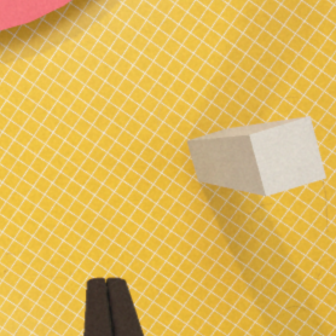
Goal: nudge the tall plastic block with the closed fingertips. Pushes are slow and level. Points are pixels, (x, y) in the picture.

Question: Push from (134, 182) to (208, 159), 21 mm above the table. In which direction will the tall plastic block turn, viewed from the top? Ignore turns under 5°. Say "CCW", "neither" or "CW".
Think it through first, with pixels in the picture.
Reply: In the picture, it goes mostly right.
The center of mass is at (242, 155). Projected to the push's height, it's at (222, 155).
The push's line passes through the center of mass.
Pushing right, through the center of mass, slides it with almost no turn.
Answer: neither
